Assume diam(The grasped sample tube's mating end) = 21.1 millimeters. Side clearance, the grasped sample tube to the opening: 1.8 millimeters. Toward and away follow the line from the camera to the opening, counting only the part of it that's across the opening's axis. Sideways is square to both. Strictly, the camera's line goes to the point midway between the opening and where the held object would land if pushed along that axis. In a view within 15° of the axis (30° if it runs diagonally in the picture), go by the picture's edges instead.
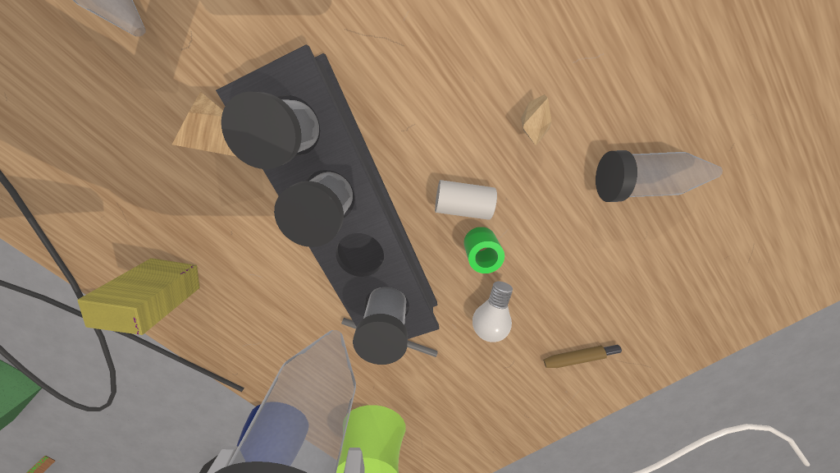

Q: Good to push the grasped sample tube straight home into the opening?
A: Not yet. Shift the grasped sample tube 3 mm left and 2 mm away from the camera. Then push it straight in.
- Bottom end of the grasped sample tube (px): (334, 336)
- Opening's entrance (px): (359, 255)
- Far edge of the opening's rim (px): (352, 274)
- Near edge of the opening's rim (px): (367, 235)
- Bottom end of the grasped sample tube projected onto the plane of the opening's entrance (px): (366, 253)
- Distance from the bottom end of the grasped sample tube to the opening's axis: 3 mm
